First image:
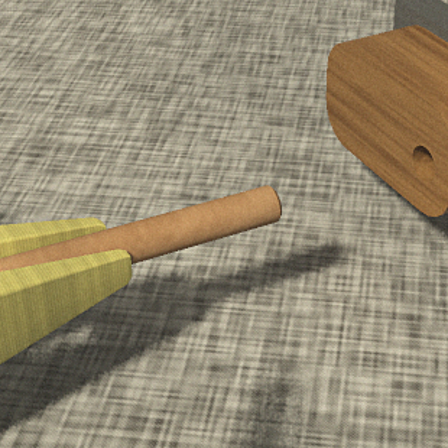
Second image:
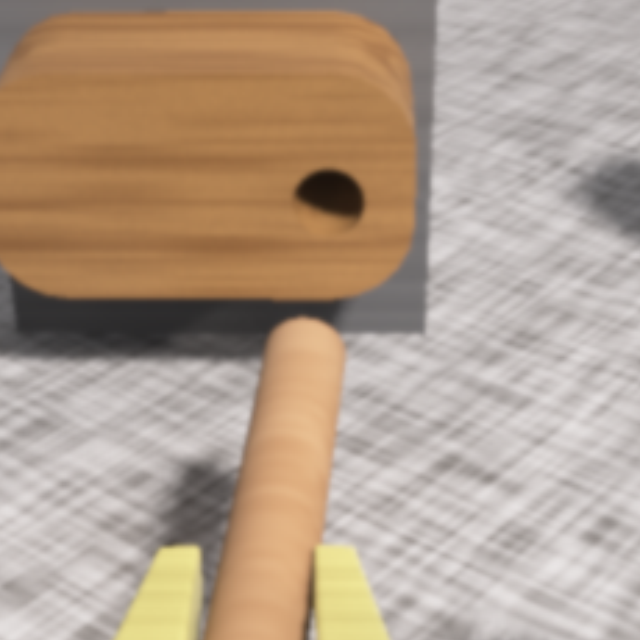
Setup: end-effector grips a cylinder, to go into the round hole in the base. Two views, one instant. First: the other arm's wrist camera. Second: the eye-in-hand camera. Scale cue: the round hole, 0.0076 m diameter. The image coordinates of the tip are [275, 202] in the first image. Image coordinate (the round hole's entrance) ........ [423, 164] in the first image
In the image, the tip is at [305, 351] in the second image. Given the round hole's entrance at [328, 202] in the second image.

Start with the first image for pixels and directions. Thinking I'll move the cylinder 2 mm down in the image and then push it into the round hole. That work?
No. Tilt the cylinder's tail end 3° toward the camera, pivoting on its tip. Then make that move, and push it straight in.
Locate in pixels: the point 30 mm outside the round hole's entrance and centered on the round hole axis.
[293, 205]
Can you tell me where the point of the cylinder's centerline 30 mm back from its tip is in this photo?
[120, 246]
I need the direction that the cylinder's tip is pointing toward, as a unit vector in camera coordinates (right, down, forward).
[0.89, -0.24, 0.40]
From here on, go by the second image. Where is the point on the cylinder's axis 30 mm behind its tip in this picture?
[270, 559]
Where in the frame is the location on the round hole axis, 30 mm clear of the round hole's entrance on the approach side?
[322, 343]
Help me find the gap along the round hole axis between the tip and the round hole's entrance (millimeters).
33 mm
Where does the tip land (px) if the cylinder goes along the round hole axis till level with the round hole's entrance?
[315, 194]
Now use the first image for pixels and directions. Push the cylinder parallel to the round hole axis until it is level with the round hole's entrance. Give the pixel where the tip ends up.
[420, 156]
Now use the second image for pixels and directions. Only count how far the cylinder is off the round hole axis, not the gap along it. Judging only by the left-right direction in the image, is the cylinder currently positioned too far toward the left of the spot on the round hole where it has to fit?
Yes
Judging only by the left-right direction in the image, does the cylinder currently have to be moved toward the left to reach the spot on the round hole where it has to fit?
No
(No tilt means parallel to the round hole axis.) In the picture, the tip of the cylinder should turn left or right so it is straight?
left
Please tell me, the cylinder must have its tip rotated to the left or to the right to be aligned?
To the left.
